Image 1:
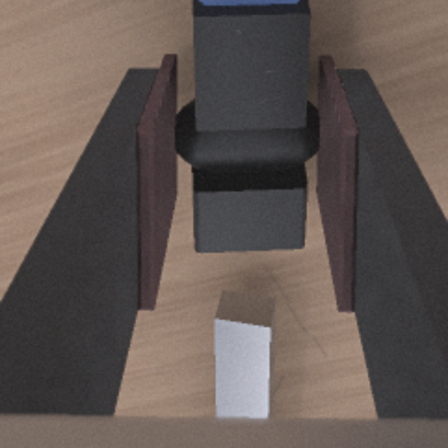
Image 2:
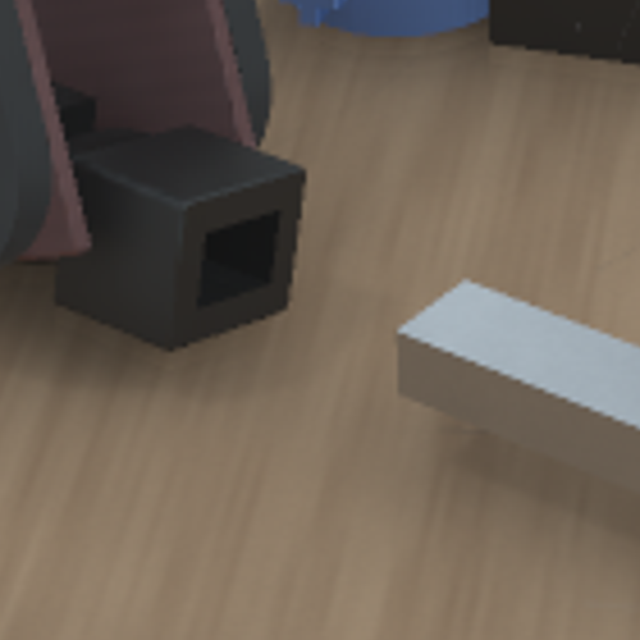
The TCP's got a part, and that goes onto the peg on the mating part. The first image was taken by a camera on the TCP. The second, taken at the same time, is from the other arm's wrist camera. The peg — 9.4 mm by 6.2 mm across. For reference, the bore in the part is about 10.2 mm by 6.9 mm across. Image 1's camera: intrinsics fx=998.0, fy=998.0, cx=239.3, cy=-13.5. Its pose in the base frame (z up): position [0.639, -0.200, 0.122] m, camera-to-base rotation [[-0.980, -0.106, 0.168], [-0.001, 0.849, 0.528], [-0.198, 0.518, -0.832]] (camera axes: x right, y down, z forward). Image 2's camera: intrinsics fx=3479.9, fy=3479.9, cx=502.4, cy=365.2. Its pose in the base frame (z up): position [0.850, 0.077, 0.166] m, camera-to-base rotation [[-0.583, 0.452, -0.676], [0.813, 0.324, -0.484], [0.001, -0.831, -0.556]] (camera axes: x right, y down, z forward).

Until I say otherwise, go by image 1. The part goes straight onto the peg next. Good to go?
Not yet. Roll the part 15 deg clockwise, as seen from its rear end. Then guide it straight on.
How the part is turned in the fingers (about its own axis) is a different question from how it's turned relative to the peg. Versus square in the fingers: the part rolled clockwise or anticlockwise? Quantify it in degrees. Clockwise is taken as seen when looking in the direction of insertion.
4 deg anticlockwise
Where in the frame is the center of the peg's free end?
[245, 308]
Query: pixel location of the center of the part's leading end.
[247, 220]
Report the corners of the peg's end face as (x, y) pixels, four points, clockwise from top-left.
[222, 289], [276, 298], [270, 327], [214, 318]
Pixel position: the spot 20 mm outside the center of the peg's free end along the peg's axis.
[246, 222]
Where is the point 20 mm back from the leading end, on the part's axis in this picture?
[248, 121]
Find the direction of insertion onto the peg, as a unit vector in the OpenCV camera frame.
[0.00, 0.85, 0.53]
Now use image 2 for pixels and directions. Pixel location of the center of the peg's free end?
[431, 336]
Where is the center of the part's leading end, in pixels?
[238, 259]
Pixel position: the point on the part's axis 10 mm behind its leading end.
[148, 223]
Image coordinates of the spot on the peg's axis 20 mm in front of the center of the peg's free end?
[241, 261]
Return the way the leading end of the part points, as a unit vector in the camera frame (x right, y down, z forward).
[0.81, 0.32, -0.48]
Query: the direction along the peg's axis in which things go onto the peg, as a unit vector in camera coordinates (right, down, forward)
[0.81, 0.32, -0.48]
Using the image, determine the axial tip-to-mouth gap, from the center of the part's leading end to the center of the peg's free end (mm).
20.4
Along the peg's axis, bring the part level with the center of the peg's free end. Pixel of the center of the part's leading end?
[432, 336]
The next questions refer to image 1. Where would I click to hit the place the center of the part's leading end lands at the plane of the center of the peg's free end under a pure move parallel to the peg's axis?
[246, 308]
